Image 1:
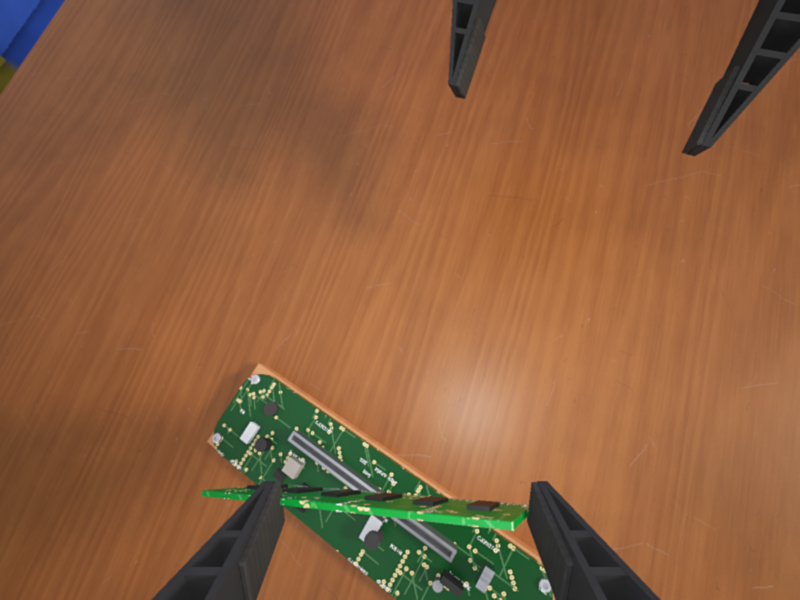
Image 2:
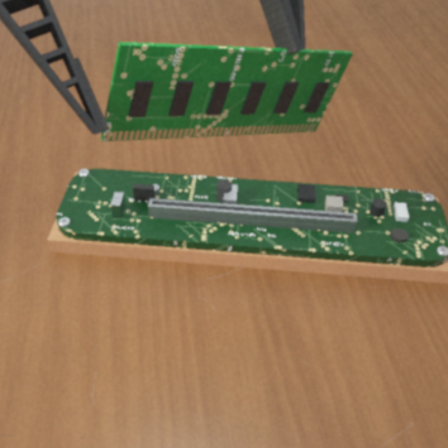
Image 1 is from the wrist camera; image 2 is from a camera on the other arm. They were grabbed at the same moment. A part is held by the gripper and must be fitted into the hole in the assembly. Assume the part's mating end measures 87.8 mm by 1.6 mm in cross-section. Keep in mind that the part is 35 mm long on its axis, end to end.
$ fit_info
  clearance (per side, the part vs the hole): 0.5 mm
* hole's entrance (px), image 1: (365, 491)
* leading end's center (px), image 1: (389, 495)
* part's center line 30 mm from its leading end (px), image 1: (338, 504)
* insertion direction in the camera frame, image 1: [0.17, 0.28, 0.94]
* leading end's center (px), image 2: (218, 135)
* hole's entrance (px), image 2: (251, 209)
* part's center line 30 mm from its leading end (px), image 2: (244, 60)
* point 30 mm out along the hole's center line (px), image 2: (256, 154)
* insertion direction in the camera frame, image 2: [-0.01, 0.72, 0.70]
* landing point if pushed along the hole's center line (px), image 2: (215, 237)
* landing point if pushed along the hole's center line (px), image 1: (414, 472)

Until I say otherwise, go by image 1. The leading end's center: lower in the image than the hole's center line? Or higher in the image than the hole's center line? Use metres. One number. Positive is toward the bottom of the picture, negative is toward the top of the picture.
-0.0086

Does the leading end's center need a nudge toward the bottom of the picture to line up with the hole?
yes

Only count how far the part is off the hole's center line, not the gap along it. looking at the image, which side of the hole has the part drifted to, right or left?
right

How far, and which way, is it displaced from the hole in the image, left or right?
22.2 mm right

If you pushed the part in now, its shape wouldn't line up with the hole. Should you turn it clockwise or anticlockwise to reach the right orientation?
Turn it clockwise.

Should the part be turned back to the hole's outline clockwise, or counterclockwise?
clockwise

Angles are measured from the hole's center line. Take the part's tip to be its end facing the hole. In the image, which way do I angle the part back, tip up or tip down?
Tip up

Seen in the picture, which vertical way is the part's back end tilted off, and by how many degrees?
Up, 6°

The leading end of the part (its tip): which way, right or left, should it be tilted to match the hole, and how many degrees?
Left, 14°

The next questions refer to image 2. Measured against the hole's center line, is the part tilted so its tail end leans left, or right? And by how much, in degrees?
right, 15°
